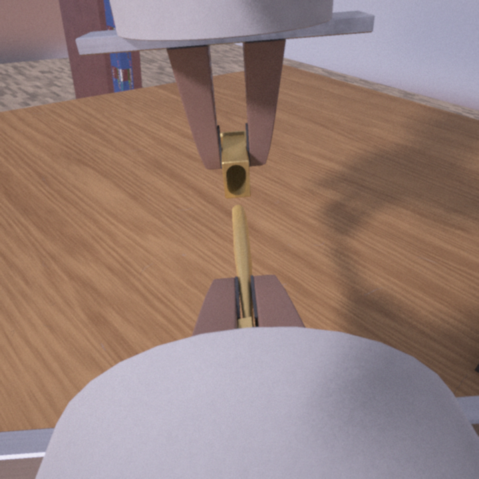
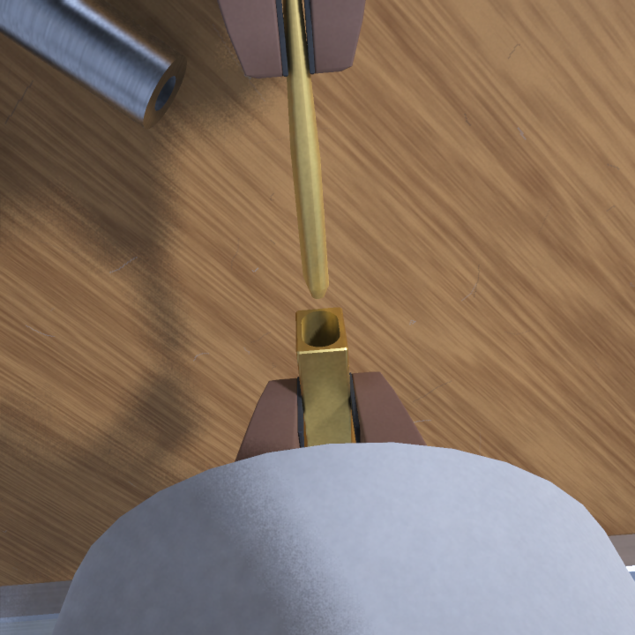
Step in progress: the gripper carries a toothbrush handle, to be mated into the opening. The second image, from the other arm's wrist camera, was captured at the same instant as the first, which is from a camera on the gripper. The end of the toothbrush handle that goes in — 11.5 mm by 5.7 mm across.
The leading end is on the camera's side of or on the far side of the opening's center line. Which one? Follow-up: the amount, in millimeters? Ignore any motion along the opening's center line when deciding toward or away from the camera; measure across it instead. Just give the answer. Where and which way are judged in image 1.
15.9 mm to the far side
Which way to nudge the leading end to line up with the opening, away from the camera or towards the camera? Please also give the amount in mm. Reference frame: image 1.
15.9 mm towards
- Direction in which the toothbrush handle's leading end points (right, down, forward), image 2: [0.07, 0.83, 0.56]
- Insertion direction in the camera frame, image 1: [-0.04, -0.54, 0.84]
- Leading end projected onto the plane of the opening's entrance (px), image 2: (316, 294)
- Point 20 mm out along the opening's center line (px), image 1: (238, 200)
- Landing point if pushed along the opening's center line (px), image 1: (239, 210)
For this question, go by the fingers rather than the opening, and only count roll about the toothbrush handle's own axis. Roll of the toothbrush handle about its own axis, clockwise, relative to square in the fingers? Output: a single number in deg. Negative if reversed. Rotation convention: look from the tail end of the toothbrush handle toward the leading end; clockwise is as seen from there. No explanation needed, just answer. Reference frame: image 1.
-10.2
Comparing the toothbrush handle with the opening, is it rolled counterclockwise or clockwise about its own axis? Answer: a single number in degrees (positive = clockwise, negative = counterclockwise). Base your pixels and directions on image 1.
-10.2
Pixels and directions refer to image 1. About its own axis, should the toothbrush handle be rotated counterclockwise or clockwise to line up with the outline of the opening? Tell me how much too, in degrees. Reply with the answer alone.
10.2° clockwise
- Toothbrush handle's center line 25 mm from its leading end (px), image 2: (309, 204)
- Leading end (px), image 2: (316, 292)
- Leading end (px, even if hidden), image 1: (239, 211)
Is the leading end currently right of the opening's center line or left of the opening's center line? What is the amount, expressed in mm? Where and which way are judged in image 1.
0.1 mm right
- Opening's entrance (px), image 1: (236, 180)
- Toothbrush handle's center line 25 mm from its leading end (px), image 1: (241, 240)
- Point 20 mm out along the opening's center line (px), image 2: (314, 254)
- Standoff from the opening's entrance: 0.5 mm
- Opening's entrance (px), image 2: (320, 328)
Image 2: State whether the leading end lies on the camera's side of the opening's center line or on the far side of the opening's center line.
Far side
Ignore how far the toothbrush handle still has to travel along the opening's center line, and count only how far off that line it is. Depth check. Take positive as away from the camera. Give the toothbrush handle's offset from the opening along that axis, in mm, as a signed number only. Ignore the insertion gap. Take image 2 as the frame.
+15.9
